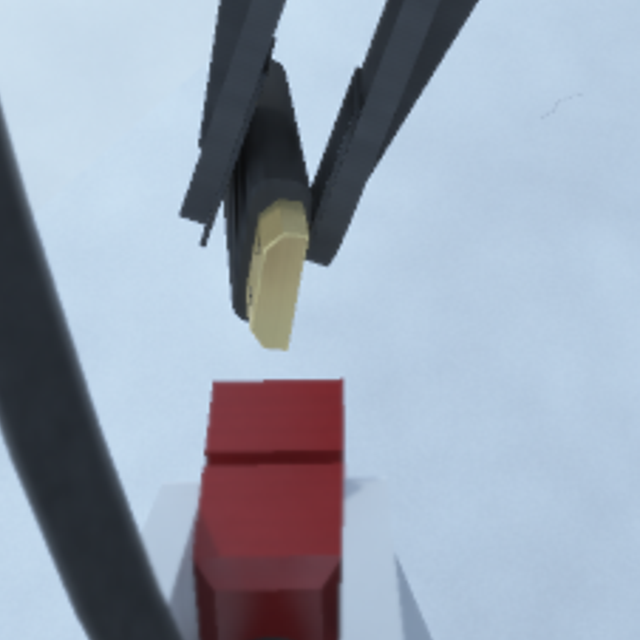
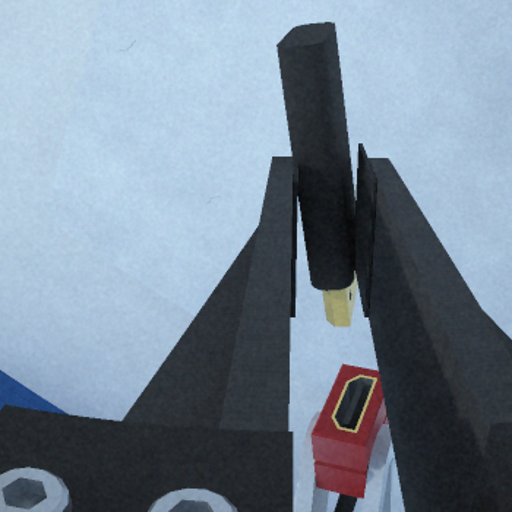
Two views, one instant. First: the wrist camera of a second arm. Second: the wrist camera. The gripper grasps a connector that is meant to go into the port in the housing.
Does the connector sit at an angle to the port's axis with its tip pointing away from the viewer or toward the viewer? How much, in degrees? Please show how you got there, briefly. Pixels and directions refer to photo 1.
Tip at (277,292)
50 mm back along its center line: (253,121)
If it were straight, that would be at (291,83)
The difference has a component of 37.9 px away from the viewer
At about 6.62 px/mm, that's 37.9 / 6.62 = 5.7 mm
Its tail end leans asin(5.7 / 50) = 7° that way, so its tip points toward the viewer
=> toward, 7°
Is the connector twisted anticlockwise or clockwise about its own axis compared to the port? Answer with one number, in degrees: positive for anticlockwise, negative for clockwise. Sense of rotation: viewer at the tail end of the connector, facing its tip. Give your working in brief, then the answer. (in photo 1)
Across its tip, its midline runs from (256,290) to (298,295)
Matched to the port, that would run from (256,294) to (298,291)
So it's rolled about 11° anticlockwise
=> 11
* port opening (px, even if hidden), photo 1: (283,470)
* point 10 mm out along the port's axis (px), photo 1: (286,401)
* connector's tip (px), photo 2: (342,305)
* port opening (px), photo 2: (353,401)
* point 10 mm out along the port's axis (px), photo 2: (352,371)
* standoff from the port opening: 28.5 mm
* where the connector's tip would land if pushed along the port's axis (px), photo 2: (345,401)
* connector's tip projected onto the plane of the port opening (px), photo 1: (266,468)
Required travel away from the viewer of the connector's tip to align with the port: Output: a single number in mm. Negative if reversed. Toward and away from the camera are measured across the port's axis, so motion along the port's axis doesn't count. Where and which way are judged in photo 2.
-0.3
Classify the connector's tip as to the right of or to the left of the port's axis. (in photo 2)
left
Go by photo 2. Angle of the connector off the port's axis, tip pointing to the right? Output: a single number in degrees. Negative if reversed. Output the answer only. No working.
4
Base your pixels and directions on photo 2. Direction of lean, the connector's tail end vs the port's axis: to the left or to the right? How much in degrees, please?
left, 4°
